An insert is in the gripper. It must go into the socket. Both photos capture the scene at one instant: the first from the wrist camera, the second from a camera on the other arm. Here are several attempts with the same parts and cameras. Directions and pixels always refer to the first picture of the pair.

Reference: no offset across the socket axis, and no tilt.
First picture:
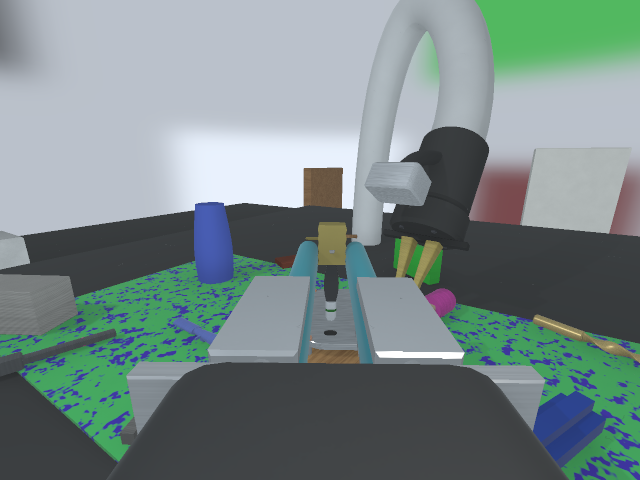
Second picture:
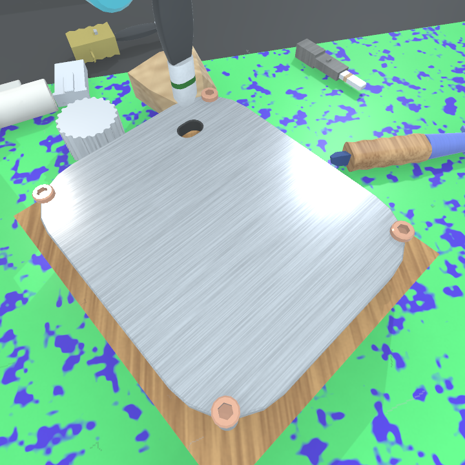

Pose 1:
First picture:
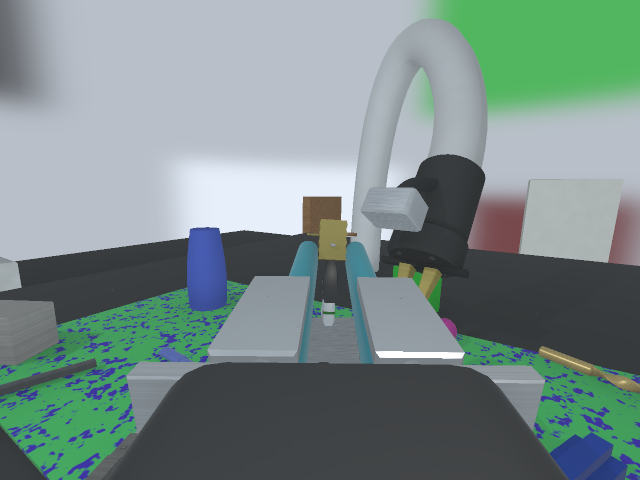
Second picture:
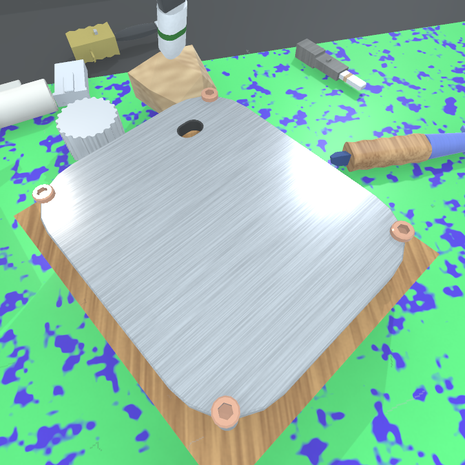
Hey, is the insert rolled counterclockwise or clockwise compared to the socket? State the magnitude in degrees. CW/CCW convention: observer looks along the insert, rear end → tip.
4.5° counterclockwise

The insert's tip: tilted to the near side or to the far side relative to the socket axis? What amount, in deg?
15.9° to the near side

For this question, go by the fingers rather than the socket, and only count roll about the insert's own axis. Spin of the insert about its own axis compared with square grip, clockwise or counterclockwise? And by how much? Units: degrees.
4.8° counterclockwise

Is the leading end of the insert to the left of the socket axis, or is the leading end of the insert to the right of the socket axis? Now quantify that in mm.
2.3 mm right

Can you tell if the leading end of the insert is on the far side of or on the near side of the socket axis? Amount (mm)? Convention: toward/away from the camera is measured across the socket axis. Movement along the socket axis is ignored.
0.2 mm to the far side
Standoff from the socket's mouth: 25.8 mm

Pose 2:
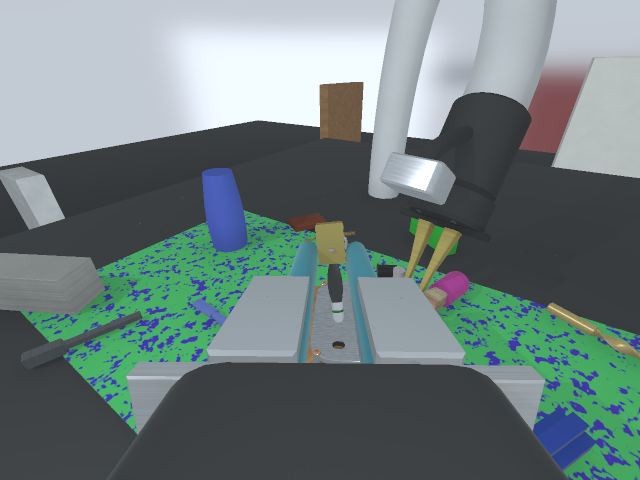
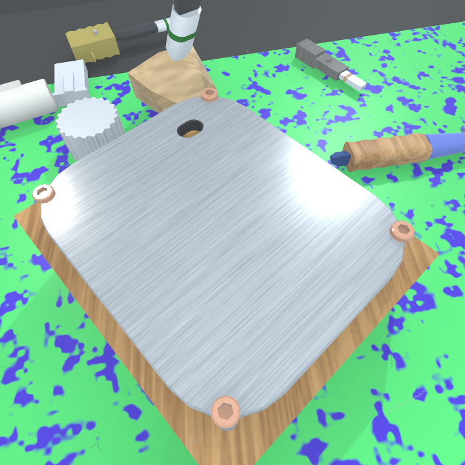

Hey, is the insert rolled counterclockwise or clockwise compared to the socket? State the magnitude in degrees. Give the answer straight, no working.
2.0° counterclockwise

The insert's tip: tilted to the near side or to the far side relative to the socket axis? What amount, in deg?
19.5° to the near side

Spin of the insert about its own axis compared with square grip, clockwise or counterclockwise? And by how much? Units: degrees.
2.4° clockwise

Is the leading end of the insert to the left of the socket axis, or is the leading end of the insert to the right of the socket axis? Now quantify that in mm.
0.2 mm left

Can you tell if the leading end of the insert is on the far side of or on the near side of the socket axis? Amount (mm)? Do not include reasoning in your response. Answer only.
1.4 mm to the near side
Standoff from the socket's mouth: 23.5 mm
